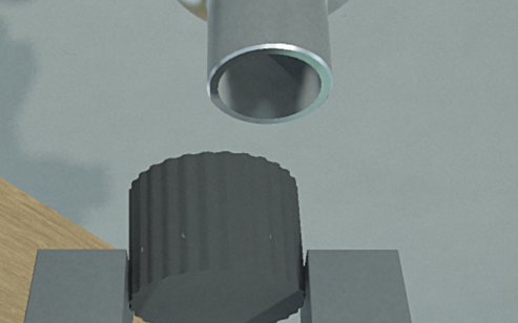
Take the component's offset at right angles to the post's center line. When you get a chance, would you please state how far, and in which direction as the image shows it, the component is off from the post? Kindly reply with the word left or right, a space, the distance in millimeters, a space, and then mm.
left 6.7 mm
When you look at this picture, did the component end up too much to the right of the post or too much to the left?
left
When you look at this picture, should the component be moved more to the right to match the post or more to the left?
right
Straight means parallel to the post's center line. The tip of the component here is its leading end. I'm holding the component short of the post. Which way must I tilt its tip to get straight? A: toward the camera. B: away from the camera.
B
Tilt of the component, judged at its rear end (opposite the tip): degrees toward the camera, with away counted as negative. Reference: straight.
-5°
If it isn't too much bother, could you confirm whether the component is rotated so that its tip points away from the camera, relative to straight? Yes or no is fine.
No
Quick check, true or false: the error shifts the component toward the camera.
False
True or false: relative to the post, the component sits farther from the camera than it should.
True
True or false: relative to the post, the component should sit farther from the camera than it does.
False
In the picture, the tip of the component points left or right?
left
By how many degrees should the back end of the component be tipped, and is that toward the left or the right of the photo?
2°, toward the left.
